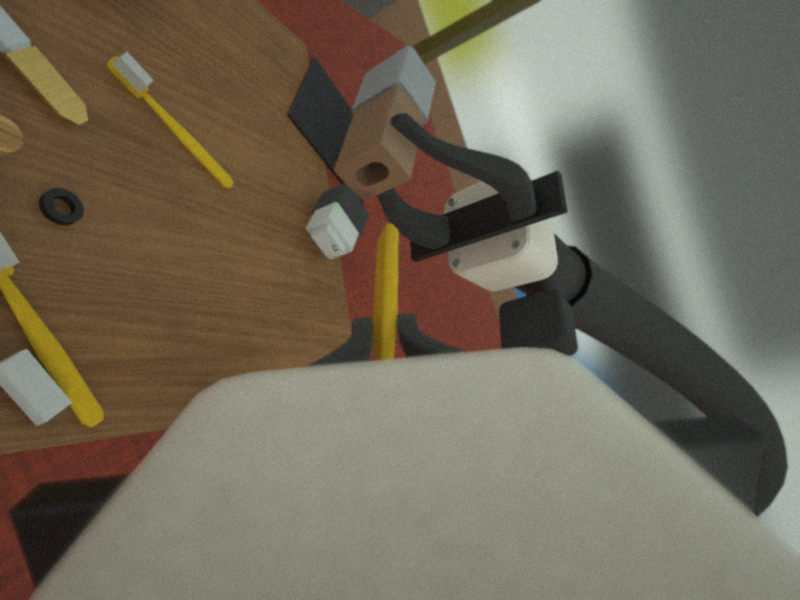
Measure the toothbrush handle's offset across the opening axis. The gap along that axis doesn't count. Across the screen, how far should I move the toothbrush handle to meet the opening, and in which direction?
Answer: 11.2 mm to the left
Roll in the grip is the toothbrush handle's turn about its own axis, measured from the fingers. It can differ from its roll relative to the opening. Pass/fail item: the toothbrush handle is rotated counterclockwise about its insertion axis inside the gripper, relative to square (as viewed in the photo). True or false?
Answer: False
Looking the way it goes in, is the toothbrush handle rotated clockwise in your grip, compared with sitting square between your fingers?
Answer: Yes
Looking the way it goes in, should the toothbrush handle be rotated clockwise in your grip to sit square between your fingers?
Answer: No
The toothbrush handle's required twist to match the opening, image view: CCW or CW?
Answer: CW
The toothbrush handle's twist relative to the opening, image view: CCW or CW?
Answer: CCW
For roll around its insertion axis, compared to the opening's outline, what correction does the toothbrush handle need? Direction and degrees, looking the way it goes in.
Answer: Clockwise 28°
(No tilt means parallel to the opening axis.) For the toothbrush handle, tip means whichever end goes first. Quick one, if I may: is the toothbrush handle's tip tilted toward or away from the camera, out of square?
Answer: Away
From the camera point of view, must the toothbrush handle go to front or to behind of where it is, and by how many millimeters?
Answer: To front, 10.1 mm
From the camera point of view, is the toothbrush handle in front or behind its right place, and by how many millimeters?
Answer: Behind, 10.1 mm
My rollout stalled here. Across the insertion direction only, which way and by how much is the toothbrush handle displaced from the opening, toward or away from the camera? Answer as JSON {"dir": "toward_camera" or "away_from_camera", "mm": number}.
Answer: {"dir": "away_from_camera", "mm": 10.1}
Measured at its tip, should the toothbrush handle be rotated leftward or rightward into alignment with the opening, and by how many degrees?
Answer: Rightward, 7°
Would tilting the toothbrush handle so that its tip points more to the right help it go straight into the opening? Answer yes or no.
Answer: yes
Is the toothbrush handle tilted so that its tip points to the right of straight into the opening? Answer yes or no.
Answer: no
